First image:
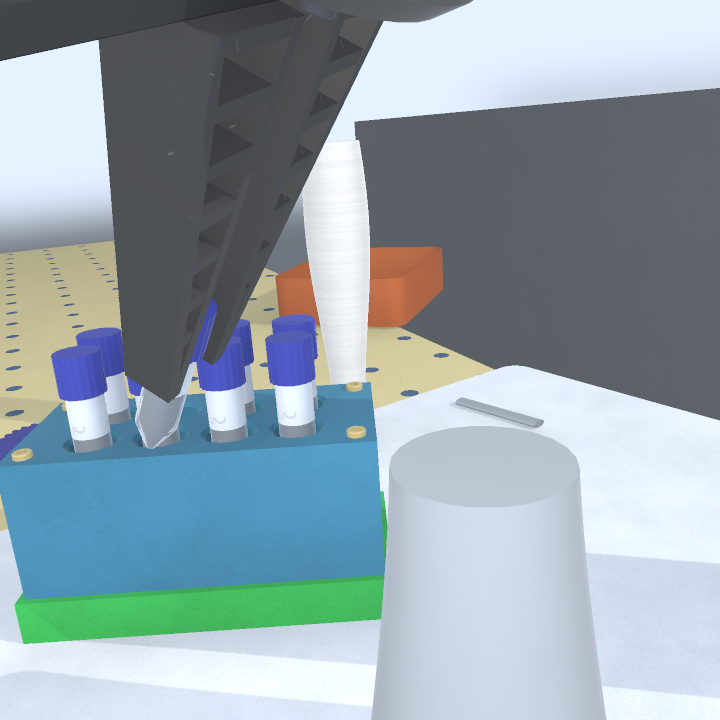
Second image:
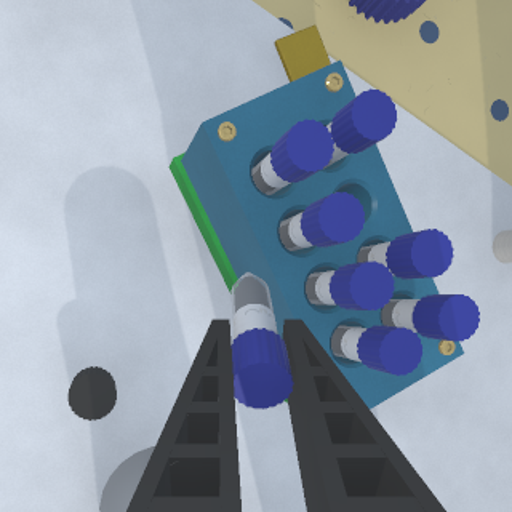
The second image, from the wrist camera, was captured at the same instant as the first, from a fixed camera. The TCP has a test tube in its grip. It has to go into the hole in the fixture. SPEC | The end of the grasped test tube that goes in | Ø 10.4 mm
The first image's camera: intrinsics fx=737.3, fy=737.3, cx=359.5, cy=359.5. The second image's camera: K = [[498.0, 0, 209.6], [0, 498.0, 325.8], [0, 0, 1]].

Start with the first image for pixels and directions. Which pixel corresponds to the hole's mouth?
x=175, y=411
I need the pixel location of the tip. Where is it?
x=150, y=445
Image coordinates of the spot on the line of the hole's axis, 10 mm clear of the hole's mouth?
x=171, y=381
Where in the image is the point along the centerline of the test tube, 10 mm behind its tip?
x=157, y=419
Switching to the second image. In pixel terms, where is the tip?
x=248, y=276
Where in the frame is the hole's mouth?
x=354, y=204
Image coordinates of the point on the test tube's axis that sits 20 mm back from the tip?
x=252, y=314
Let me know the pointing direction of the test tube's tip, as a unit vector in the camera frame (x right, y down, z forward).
[0.00, -0.57, 0.82]
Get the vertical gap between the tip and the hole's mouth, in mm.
7.4 mm
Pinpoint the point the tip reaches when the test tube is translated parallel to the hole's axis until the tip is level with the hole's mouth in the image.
x=241, y=277
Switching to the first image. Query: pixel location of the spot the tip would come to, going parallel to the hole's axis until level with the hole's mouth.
x=154, y=471
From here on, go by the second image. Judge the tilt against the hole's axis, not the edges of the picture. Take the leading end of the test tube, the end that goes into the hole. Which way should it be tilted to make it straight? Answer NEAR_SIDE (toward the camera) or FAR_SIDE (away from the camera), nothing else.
NEAR_SIDE
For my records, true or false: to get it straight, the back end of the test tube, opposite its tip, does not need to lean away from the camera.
False
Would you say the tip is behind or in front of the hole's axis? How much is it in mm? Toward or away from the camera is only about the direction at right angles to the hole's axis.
in front, 42.2 mm
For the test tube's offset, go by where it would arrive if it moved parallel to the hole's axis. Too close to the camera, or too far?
Too close.
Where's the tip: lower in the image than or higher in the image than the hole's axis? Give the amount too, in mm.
lower, 11.3 mm
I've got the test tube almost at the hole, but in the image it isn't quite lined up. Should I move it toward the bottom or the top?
top
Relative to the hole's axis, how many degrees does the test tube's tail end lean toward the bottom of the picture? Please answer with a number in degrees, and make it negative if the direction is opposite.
+26
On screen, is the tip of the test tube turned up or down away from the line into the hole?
up
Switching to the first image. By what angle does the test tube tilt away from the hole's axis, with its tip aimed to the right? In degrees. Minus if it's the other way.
-15
